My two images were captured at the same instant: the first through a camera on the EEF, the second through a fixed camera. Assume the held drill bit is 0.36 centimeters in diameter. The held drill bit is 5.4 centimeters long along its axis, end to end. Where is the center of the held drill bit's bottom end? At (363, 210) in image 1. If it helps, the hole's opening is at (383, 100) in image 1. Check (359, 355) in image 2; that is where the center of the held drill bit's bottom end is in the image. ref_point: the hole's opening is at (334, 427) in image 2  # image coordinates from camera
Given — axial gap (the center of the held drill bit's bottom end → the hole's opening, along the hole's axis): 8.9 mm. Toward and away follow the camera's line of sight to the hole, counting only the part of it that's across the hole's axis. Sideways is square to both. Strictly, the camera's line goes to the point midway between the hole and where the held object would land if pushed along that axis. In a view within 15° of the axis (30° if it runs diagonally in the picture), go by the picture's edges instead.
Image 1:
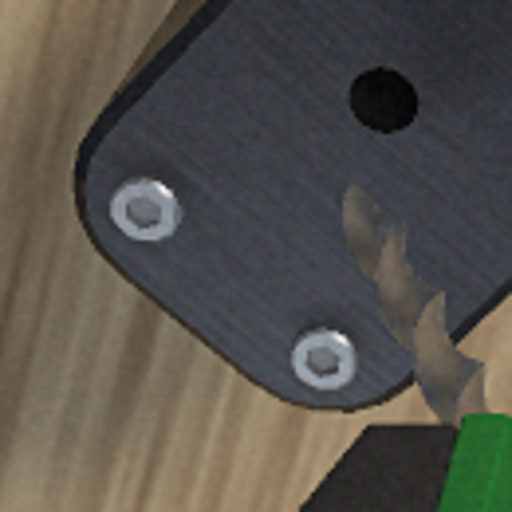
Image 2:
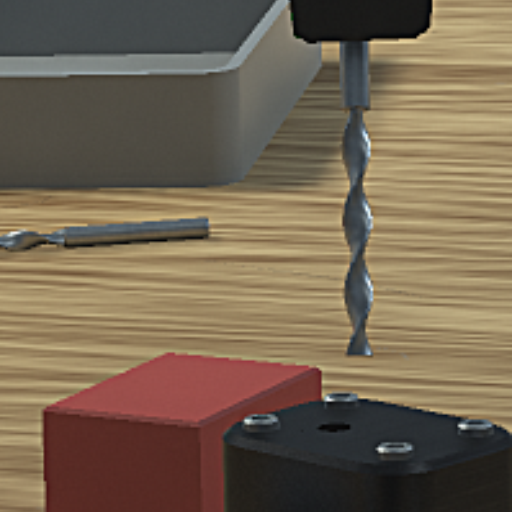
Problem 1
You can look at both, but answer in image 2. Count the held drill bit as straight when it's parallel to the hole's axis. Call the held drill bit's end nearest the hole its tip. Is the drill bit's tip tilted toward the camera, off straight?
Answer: Yes.
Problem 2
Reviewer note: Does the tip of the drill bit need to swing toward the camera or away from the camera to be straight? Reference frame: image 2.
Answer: The tip needs to swing 21° away from the camera.
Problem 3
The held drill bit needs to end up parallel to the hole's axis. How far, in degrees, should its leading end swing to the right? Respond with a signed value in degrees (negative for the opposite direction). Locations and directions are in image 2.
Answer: 0
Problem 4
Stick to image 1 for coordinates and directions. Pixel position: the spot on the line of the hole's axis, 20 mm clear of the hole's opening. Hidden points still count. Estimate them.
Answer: (323, 239)
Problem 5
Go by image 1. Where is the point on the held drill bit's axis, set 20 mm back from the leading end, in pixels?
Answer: (445, 363)
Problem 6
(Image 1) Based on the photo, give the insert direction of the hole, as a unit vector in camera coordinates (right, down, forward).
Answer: [0.00, -0.49, 0.87]
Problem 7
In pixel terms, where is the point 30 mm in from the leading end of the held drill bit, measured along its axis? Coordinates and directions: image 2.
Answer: (355, 110)
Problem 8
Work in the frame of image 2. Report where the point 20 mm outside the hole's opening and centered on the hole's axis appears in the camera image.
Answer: (331, 267)
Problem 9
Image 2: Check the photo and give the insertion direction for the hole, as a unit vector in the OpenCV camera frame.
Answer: [0.08, 0.96, 0.28]
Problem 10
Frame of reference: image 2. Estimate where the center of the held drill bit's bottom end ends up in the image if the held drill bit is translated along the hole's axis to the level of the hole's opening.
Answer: (360, 426)
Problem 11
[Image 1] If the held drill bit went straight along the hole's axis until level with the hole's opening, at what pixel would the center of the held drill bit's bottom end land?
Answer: (388, 150)
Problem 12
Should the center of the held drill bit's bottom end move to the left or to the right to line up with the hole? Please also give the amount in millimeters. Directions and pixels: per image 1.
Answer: left, 1.4 mm
